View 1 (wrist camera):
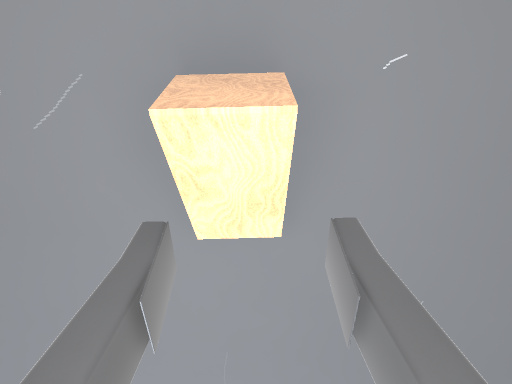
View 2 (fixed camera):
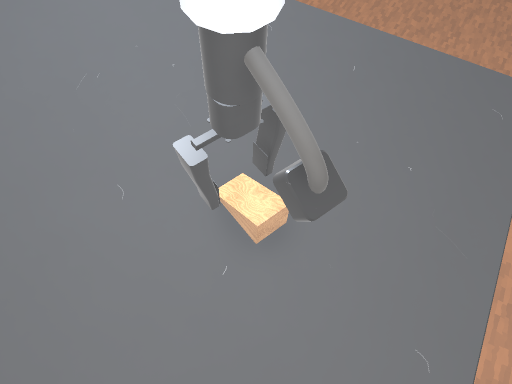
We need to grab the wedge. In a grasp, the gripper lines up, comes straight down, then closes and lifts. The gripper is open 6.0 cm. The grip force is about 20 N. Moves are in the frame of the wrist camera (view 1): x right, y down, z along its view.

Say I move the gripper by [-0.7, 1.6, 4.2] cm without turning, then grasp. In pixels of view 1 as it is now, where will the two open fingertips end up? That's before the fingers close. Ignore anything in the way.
[179, 264] and [296, 262]

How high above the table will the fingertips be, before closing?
1.4 cm

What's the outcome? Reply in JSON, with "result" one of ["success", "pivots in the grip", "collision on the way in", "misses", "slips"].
{"result": "misses"}

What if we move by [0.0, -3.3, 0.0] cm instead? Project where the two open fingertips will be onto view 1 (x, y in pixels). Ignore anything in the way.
[172, 161] and [327, 158]
